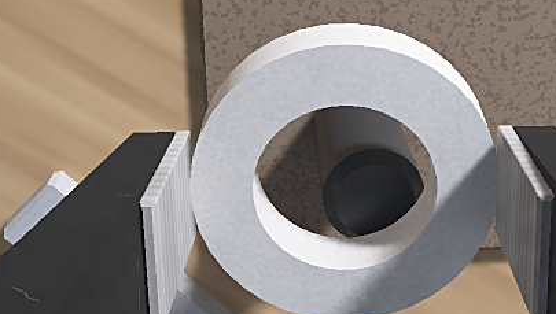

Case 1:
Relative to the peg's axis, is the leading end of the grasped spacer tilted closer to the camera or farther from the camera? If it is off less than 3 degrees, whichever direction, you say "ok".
closer
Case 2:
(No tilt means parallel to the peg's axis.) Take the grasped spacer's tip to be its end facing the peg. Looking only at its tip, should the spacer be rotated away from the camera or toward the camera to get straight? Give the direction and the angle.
Away from the camera, 4.3°
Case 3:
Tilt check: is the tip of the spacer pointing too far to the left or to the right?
right
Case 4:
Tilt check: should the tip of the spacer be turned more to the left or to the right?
left
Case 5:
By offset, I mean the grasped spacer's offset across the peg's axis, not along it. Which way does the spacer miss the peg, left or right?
left
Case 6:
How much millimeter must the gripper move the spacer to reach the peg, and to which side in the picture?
3.3 mm to the right
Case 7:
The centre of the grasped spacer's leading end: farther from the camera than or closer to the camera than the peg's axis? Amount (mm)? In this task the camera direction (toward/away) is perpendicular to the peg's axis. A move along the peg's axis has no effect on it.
closer, 8.5 mm
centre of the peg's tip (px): (375, 201)
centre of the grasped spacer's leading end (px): (343, 162)
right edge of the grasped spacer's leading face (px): (487, 132)
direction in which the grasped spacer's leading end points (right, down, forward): [-0.01, -0.40, 0.92]
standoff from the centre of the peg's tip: 2.4 mm
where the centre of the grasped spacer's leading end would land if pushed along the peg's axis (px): (342, 156)
